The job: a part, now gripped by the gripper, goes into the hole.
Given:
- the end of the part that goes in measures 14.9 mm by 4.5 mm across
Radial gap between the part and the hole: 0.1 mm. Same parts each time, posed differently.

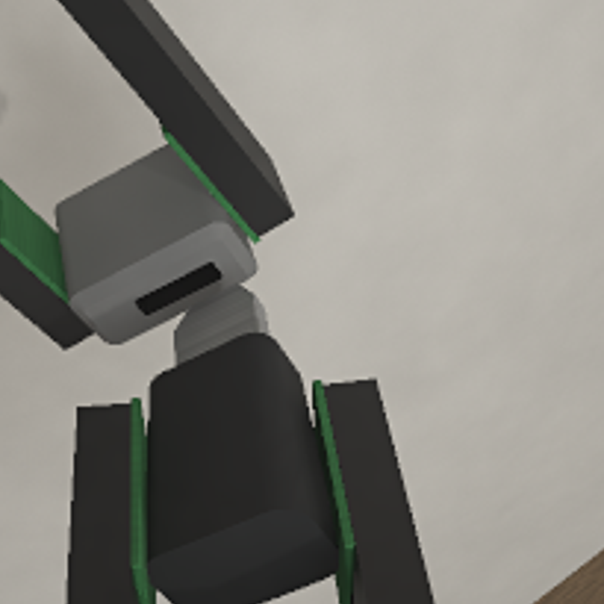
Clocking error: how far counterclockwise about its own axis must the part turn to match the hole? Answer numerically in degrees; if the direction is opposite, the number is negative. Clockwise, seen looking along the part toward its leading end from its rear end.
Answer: -2
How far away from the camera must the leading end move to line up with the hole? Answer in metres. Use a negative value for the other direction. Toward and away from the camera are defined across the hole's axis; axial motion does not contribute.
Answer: 0.001
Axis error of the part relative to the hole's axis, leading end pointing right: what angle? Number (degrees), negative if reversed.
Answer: 7
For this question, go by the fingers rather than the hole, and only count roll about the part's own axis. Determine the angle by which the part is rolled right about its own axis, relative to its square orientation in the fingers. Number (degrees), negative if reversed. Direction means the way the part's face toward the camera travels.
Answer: -25
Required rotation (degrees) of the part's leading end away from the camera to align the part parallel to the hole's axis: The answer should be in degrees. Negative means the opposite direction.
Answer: -11
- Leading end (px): [217, 300]
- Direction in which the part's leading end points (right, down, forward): [-0.04, -0.49, 0.87]

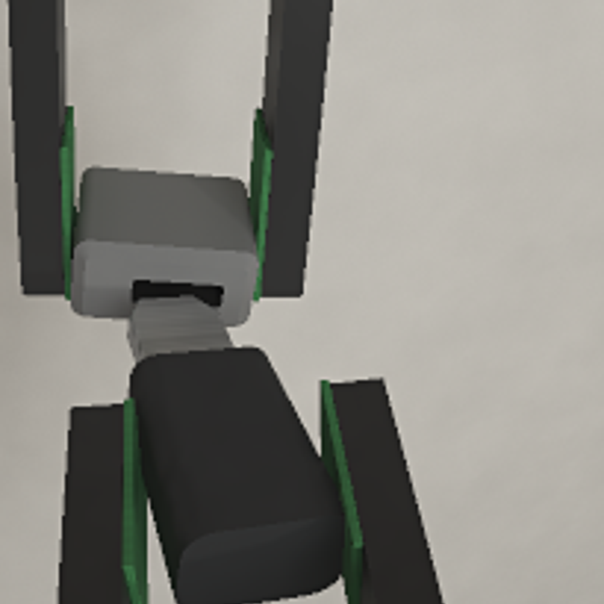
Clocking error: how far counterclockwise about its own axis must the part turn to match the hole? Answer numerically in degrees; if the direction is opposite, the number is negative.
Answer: -1
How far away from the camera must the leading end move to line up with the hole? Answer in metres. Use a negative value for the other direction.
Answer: 0.000
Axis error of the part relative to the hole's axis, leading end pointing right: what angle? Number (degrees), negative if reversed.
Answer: -12
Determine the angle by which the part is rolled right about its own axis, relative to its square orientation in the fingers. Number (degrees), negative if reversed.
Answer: 11
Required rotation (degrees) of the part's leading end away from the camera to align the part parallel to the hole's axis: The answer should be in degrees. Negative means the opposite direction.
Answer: 1
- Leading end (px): [165, 304]
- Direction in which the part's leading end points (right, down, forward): [-0.25, -0.48, 0.84]

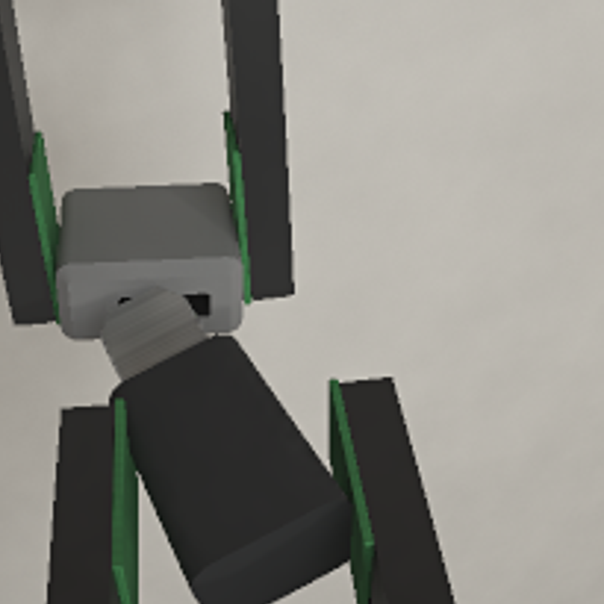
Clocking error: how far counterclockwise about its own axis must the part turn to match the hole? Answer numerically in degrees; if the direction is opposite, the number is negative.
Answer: -17
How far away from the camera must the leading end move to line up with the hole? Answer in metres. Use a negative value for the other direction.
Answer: 0.002
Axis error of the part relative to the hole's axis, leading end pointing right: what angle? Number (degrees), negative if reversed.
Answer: -18
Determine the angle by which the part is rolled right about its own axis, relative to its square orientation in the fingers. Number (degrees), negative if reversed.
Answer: -12
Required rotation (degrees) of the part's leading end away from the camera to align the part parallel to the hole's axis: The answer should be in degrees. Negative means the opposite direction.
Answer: 4
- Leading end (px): [134, 304]
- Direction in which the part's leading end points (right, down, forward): [-0.37, -0.49, 0.79]

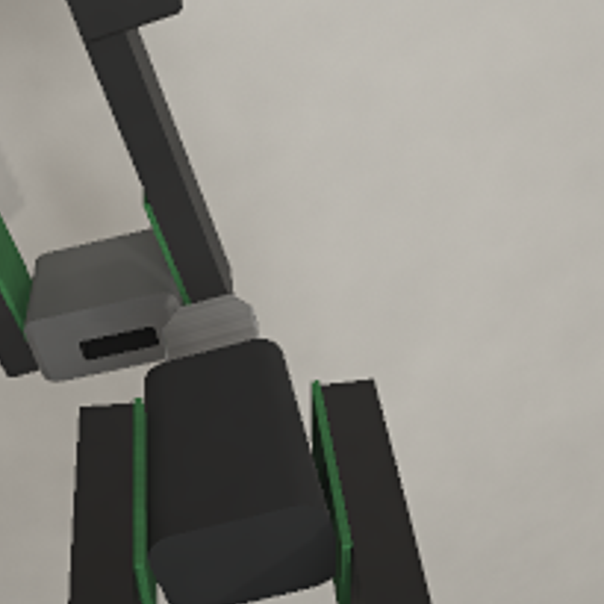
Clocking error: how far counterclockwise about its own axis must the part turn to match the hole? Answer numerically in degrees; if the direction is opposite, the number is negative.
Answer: 0
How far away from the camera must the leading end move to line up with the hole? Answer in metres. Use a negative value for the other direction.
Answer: 0.022
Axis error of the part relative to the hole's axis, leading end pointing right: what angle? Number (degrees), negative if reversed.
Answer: -3
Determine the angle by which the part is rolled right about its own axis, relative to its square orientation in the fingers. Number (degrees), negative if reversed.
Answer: -10
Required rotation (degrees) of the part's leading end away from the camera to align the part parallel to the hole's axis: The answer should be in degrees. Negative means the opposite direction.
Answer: -1
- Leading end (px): [207, 307]
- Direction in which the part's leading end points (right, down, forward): [-0.08, -0.45, 0.89]

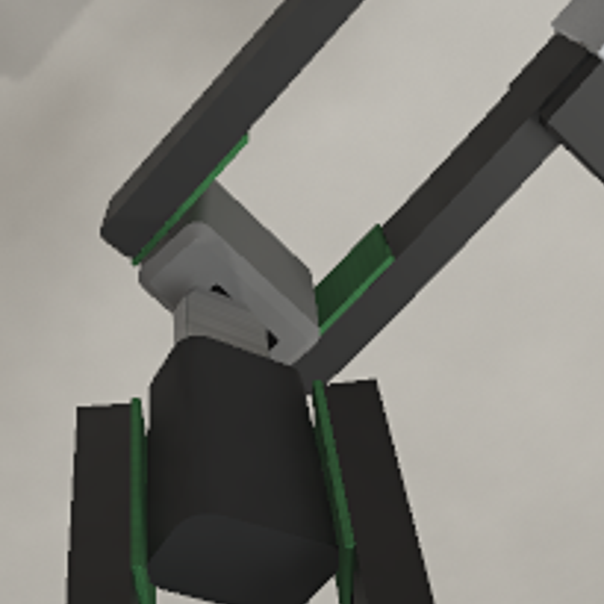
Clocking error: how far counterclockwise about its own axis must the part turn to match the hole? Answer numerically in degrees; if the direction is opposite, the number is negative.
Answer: -18
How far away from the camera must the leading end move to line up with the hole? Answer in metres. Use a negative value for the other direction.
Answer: 0.004
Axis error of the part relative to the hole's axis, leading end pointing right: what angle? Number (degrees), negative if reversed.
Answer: -6
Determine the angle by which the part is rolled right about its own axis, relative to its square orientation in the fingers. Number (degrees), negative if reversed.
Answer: 32
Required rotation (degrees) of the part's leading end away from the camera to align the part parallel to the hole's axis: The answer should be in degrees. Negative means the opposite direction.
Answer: 12
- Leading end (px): [217, 300]
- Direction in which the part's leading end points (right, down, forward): [-0.04, -0.49, 0.87]

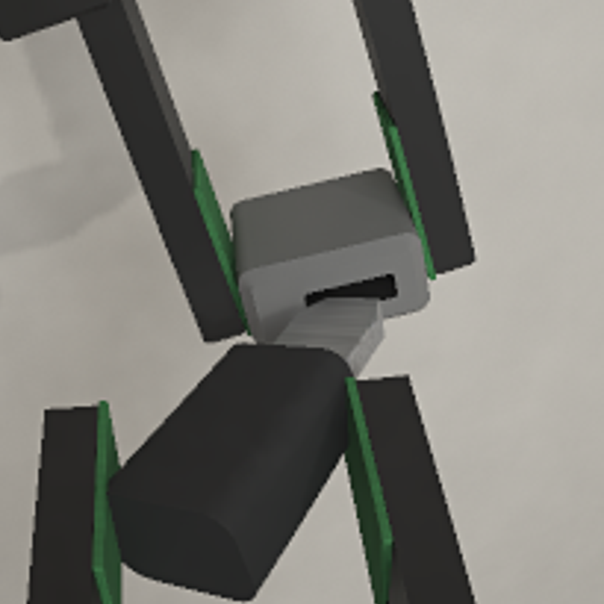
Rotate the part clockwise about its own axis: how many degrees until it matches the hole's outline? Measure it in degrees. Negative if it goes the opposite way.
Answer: 5
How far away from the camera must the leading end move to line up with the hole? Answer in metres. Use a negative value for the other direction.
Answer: 0.000
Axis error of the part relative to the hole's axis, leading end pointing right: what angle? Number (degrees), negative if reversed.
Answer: 33
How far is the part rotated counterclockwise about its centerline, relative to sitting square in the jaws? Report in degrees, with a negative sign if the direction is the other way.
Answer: 16
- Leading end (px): [354, 305]
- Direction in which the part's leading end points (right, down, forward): [0.52, -0.46, 0.72]

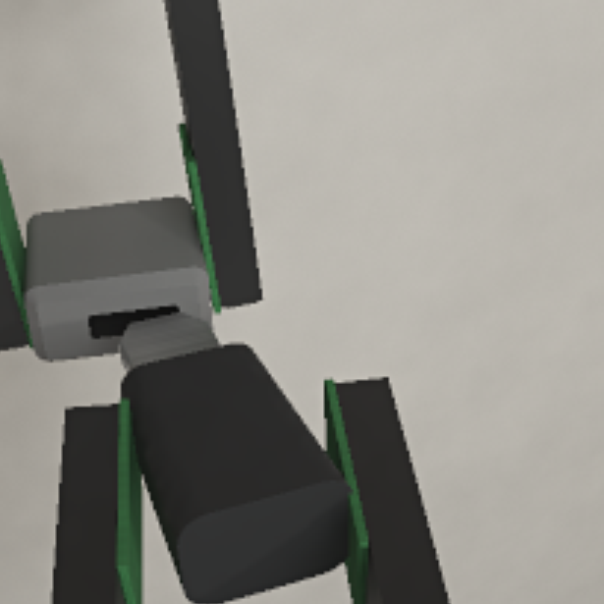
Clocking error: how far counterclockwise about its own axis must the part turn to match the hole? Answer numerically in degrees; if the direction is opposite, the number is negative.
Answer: 0
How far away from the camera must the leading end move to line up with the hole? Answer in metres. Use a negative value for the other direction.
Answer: -0.001
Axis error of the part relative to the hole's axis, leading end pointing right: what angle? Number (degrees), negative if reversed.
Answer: -10
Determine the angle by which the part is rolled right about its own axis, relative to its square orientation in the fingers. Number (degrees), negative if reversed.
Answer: 0
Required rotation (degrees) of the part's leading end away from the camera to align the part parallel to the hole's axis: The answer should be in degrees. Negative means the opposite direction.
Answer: -4
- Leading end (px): [156, 325]
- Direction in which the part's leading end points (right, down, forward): [-0.28, -0.35, 0.89]

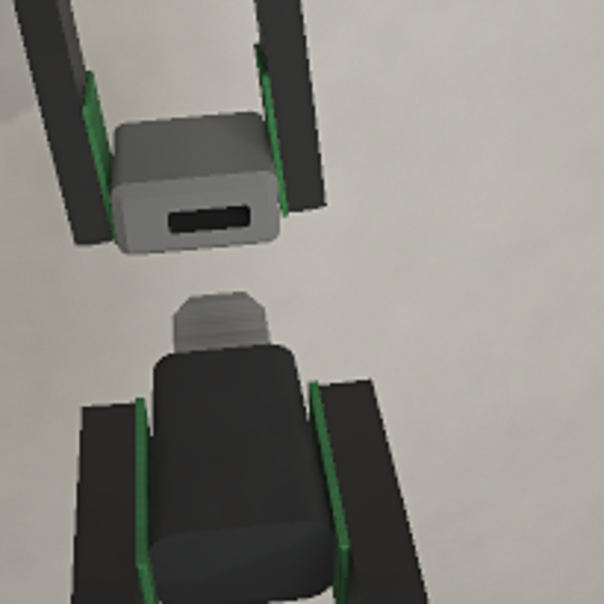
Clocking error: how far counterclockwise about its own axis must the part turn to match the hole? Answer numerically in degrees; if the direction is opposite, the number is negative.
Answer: 0
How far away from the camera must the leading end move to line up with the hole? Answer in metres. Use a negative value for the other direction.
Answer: 0.000
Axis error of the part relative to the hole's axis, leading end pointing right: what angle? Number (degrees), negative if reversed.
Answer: 0
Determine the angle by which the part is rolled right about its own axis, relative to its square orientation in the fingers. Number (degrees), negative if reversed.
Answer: 0
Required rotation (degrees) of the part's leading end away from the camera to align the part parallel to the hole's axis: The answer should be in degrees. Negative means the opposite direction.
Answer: 0
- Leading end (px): [217, 300]
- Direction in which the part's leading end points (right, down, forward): [-0.04, -0.49, 0.87]
